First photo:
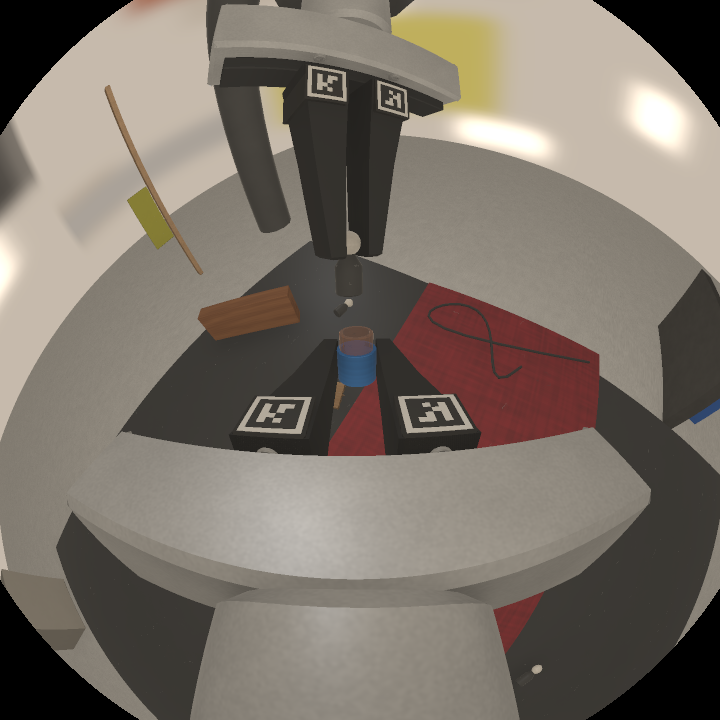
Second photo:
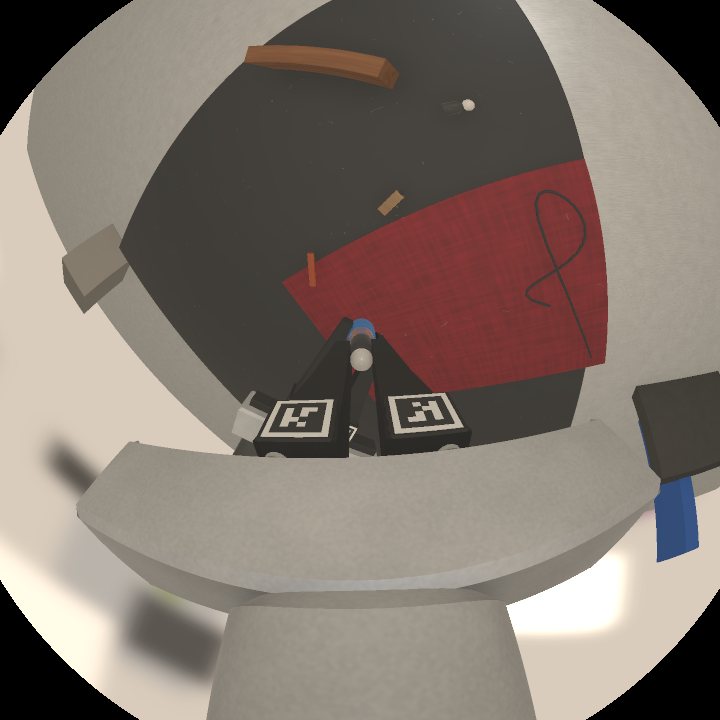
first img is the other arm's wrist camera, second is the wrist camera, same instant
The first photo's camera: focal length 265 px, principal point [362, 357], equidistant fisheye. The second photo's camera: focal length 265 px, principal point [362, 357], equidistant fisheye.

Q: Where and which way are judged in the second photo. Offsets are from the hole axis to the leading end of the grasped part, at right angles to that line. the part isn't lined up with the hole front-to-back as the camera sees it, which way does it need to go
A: back, away from the camera

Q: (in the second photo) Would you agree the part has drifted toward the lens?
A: Yes

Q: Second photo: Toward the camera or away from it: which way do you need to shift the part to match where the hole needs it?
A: Away
